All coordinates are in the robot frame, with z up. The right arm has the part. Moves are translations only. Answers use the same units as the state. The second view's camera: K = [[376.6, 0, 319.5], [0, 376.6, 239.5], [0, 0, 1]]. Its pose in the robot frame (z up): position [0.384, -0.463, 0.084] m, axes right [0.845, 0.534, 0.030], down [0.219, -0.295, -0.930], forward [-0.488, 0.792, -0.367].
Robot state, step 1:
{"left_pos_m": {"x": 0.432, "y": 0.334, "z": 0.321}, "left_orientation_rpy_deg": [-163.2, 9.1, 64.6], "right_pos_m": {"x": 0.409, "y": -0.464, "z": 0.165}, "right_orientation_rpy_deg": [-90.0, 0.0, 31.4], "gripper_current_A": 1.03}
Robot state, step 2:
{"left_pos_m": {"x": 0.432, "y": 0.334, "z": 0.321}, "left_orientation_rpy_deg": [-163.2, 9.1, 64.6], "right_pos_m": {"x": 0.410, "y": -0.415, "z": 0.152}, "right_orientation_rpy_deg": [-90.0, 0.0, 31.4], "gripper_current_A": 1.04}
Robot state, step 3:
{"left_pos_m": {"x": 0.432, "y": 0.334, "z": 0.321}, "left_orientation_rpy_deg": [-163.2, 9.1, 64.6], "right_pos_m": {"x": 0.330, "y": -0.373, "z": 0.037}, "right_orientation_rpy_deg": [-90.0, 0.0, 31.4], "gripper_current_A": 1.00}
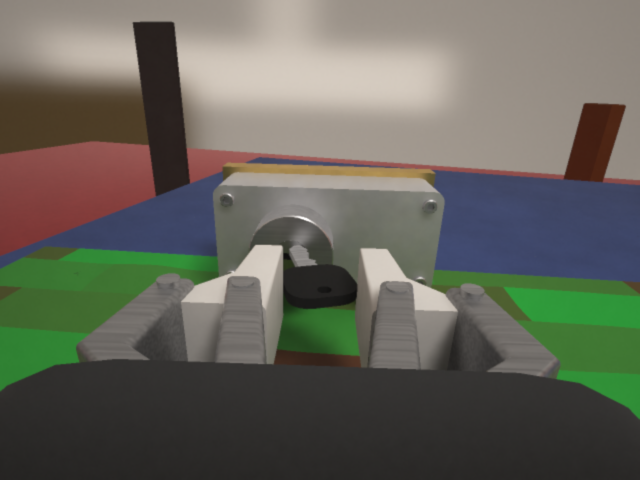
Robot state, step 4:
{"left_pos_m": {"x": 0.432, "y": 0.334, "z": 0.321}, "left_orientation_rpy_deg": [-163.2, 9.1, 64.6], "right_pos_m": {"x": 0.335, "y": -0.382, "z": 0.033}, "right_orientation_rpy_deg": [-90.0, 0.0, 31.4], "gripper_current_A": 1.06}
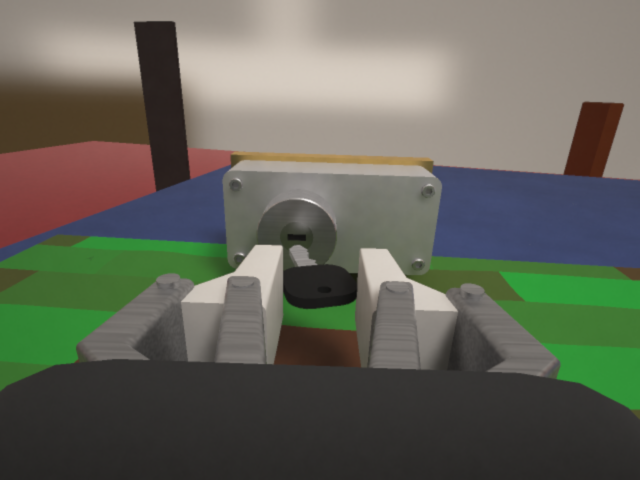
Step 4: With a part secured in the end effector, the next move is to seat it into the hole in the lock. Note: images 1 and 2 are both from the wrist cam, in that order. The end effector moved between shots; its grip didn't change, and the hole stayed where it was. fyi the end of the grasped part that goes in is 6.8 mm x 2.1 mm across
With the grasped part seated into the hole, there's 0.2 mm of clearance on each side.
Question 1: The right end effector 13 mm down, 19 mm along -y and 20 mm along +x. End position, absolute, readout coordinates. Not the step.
{"x": 0.355, "y": -0.401, "z": 0.020}
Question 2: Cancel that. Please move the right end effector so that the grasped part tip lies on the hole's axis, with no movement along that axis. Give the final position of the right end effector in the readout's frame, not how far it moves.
{"x": 0.334, "y": -0.382, "z": 0.033}
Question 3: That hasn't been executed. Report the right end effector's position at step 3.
{"x": 0.330, "y": -0.373, "z": 0.037}
